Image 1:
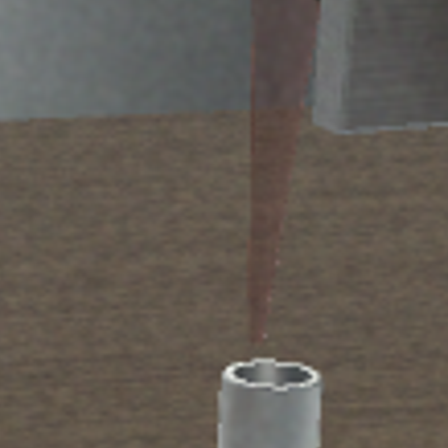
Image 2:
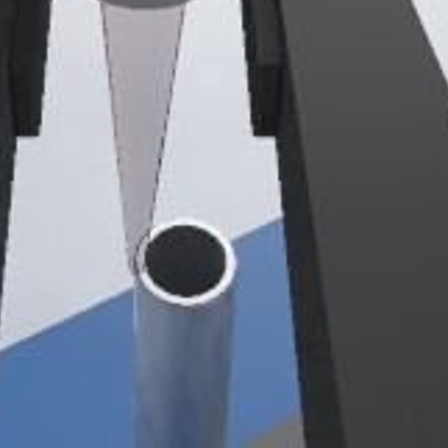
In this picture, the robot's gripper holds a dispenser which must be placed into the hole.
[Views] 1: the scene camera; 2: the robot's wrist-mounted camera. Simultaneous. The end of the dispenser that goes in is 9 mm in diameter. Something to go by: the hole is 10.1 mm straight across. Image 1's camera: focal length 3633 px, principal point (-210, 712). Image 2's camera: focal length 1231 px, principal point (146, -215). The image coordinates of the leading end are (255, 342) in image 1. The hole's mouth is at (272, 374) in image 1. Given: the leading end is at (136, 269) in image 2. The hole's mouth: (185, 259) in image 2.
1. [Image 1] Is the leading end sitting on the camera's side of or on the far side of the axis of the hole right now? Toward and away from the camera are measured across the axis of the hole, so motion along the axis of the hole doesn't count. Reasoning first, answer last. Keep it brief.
Image 1: leading end at (255, 342), hole at (272, 374)
Image 2: leading end at (136, 269), hole at (185, 259)
Let g be the gap along the axis, d the offset away from image 1's camera, and s the offset to the right in image 1
s ≈ -2.3 mm
In image 1 it looks 3.9 mm out along the axis: 0.96 g + 0.29 d = 3.9
In image 2 it looks -1.3 mm out along the axis: 0.57 g + 0.73 d - 0.37 s = -1.3
Solving: g = 6.5 mm, d = -8.0 mm
=> camera's side
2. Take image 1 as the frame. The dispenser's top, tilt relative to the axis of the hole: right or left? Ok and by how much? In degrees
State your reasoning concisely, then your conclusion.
Leading end at (255, 342)
30 mm back along its center line: (277, 107)
If it were straight, that would be at (271, 106)
The difference has a component of 5.4 px right
At about 8.28 px/mm, that's 5.4 / 8.28 = 0.7 mm
Its top leans asin(0.7 / 30) = 1° that way, so its leading end points left
=> 1° right
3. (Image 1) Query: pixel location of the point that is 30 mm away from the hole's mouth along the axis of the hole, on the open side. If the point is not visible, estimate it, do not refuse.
(288, 144)
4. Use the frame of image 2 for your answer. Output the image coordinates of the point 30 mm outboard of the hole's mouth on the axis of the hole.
(190, 90)
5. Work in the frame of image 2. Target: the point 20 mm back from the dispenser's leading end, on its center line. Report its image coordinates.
(139, 156)
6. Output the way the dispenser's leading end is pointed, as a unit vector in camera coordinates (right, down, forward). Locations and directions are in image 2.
[-0.02, 0.82, 0.57]
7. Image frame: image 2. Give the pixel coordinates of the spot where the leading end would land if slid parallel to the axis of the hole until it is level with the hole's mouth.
(136, 302)
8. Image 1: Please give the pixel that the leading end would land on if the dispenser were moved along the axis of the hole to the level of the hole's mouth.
(252, 391)
